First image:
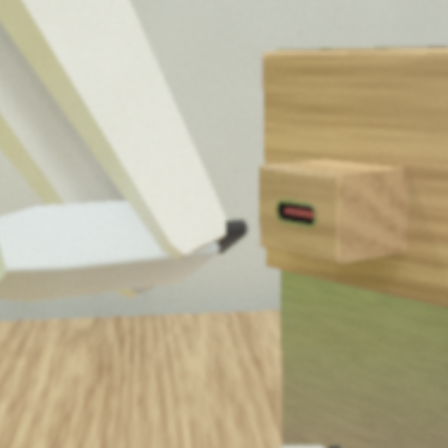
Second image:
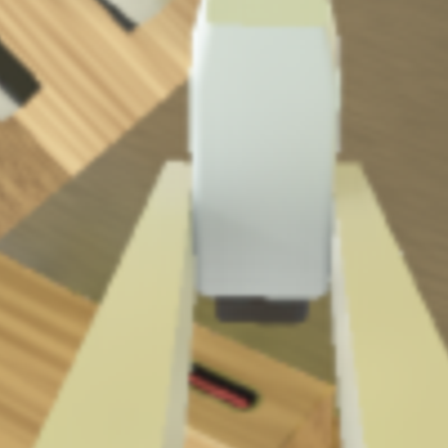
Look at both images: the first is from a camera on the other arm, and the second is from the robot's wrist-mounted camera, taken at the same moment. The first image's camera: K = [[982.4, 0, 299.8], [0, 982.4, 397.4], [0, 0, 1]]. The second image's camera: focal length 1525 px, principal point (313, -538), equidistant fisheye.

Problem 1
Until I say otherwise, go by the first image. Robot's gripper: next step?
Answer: Tilt the gripped connector's back end 2° toward the bottom of the picture, pivoting on its tip. Roll it 32° clockwise, as seen from its back end. Shift the gripped connector 2.1 mm toward the top of the picture and 3.4 mm nearer to the camera. Then guide it straight in.

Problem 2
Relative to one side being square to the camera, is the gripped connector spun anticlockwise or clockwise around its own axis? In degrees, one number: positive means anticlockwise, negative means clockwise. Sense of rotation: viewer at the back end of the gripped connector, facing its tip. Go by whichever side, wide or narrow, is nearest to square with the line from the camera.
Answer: +21

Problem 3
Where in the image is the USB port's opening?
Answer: (296, 213)

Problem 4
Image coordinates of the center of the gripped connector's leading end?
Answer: (232, 236)

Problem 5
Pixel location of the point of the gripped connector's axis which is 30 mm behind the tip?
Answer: (37, 254)

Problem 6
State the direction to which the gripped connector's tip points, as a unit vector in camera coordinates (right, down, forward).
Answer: [0.76, -0.18, 0.62]

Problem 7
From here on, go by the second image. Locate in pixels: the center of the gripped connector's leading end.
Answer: (261, 315)

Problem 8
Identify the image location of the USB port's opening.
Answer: (216, 385)

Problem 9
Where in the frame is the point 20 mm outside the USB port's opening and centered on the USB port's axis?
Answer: (217, 237)

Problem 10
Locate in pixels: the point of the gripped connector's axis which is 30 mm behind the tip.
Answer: (265, 65)

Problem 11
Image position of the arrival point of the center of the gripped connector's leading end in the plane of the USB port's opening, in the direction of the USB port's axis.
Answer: (258, 381)

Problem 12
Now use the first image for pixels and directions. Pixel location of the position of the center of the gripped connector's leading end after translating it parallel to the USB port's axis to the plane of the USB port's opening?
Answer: (283, 229)

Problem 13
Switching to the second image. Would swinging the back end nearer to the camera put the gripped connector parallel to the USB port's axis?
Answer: No

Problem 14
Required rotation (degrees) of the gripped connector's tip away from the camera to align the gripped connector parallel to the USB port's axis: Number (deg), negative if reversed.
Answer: -2

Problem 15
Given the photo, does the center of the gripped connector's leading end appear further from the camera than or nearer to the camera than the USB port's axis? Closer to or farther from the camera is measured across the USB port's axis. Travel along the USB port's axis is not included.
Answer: Further

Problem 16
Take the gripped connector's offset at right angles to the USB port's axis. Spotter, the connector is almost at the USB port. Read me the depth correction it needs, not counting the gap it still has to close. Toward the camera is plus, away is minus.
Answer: +0.8 mm
